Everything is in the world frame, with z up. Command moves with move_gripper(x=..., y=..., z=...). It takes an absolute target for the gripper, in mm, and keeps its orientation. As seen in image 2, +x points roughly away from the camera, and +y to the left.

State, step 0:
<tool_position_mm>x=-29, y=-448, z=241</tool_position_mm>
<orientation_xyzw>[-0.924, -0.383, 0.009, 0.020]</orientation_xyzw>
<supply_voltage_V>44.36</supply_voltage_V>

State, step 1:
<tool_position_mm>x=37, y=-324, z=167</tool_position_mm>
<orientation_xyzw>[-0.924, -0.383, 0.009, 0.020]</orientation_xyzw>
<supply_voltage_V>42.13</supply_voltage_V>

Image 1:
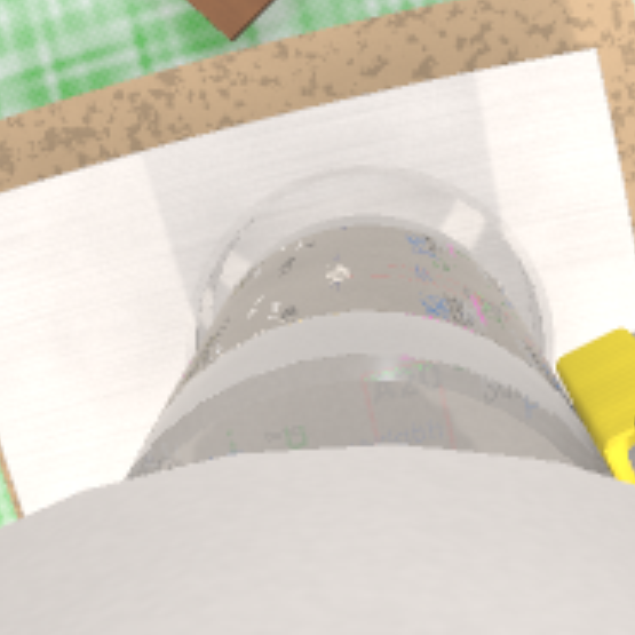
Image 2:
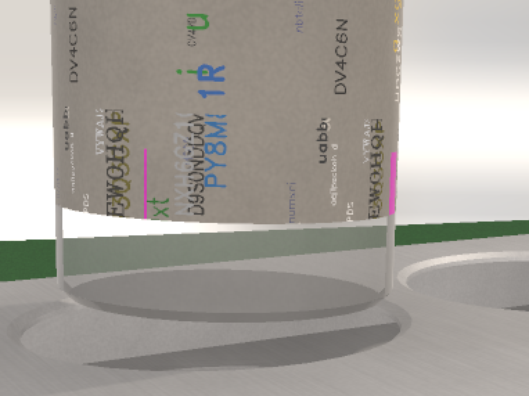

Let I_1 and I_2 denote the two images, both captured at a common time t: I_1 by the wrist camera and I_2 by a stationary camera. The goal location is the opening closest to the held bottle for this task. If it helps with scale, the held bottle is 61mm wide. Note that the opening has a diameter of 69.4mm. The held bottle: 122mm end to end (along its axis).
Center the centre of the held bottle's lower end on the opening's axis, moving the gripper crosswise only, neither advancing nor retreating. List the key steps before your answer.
Now at x=37, y=-324, z=167
Move by x=-1, y=3, z=0
x: 37 - 1 = 36
y: -324 + 3 = -321
z: 167 + 0 = 167
Answer: move_gripper(x=36, y=-321, z=167)
